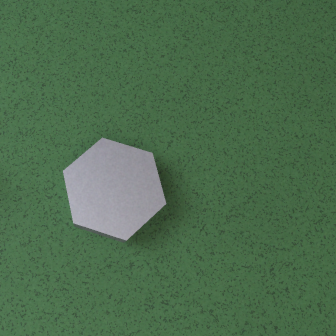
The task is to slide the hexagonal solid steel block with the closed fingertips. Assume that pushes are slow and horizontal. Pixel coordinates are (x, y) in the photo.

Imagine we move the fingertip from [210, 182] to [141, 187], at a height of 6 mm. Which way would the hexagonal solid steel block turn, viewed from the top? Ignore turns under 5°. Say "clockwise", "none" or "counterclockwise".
none
